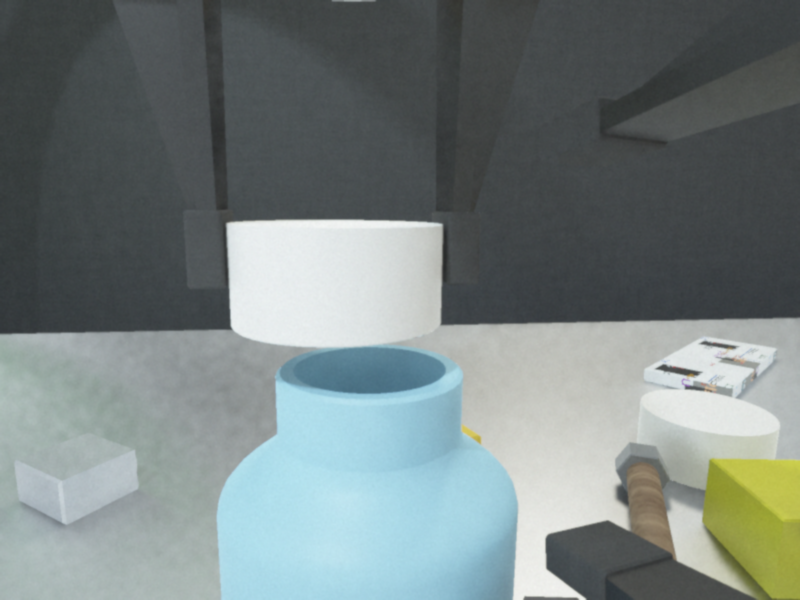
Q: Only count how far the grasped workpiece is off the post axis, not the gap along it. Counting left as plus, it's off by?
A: 7.9 mm

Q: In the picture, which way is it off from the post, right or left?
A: left
